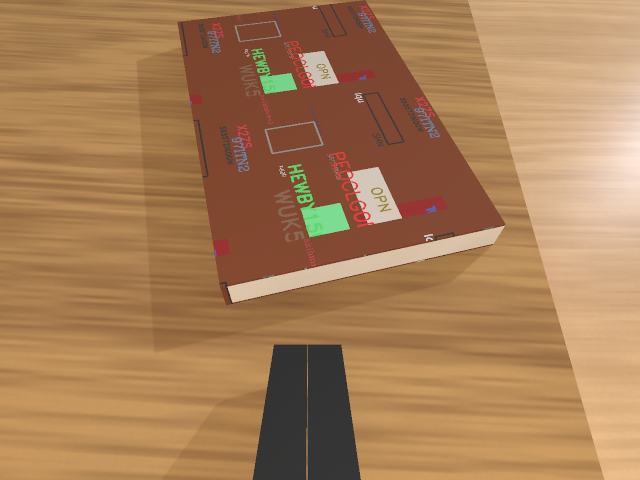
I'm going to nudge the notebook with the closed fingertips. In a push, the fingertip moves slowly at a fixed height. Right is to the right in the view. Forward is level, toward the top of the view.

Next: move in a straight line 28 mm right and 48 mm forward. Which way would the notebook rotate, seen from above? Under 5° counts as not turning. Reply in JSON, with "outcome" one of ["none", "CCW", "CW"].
{"outcome": "CCW"}
